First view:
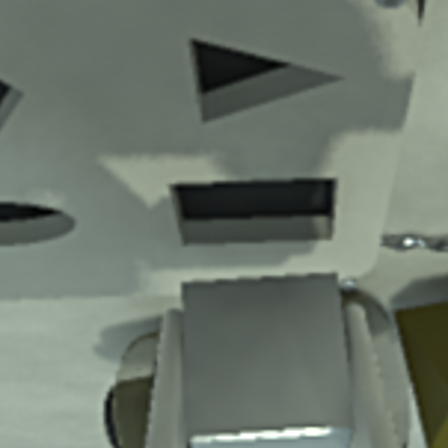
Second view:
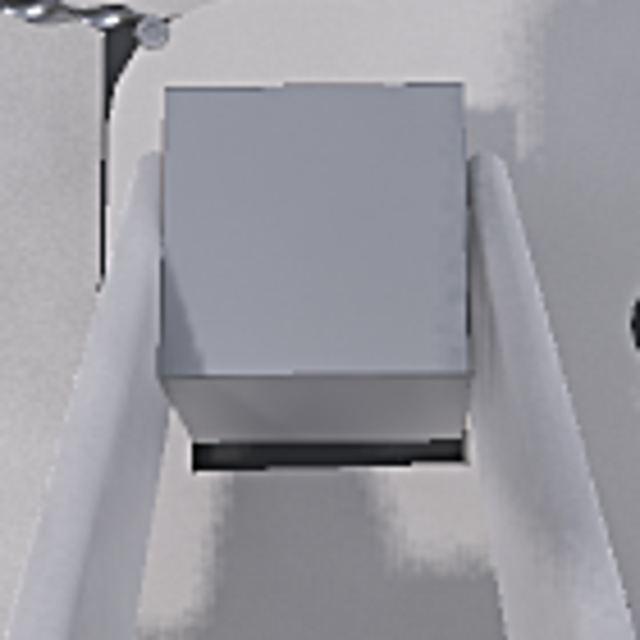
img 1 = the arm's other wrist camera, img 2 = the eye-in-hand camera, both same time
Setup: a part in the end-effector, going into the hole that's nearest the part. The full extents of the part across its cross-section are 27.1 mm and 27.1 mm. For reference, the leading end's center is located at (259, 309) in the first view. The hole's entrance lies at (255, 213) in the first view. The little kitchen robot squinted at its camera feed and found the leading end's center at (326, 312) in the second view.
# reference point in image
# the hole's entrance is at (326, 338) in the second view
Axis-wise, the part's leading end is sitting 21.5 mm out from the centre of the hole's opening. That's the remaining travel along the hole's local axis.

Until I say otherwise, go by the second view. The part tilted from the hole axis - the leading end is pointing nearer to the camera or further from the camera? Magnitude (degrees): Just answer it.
further, 7.3°
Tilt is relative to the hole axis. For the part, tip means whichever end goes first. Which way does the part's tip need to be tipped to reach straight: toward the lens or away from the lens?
Toward the lens, by 7.3°.
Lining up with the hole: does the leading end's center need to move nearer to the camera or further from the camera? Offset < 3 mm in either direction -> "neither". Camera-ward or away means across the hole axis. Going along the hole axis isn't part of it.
further
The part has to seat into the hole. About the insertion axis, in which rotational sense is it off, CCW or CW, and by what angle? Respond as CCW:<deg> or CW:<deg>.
CW:1.9
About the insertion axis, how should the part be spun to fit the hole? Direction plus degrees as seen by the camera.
CCW 1.9°
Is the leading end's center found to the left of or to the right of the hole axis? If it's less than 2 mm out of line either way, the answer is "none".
none
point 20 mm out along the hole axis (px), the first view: (258, 311)
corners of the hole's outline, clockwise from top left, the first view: (167, 183), (338, 177), (332, 240), (183, 245)
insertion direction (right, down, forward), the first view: [-0.03, -0.95, 0.31]
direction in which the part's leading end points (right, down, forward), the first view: [-0.07, -0.90, 0.43]
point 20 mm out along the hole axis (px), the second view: (327, 268)
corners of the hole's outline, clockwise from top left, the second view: (191, 221), (452, 213), (469, 463), (192, 472)
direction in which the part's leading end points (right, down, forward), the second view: [0.04, 0.28, 0.96]
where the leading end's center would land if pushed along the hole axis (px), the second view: (325, 384)
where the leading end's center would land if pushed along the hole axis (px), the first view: (256, 202)
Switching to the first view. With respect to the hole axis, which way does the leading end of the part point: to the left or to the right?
left
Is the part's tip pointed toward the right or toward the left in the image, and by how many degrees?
Toward the left, 2.6°
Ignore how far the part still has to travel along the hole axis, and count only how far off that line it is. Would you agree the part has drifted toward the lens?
Yes
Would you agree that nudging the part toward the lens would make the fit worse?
Yes
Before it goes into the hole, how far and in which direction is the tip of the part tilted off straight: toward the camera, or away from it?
7.3° away from the camera
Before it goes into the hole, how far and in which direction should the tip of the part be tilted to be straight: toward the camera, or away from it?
7.3° toward the camera
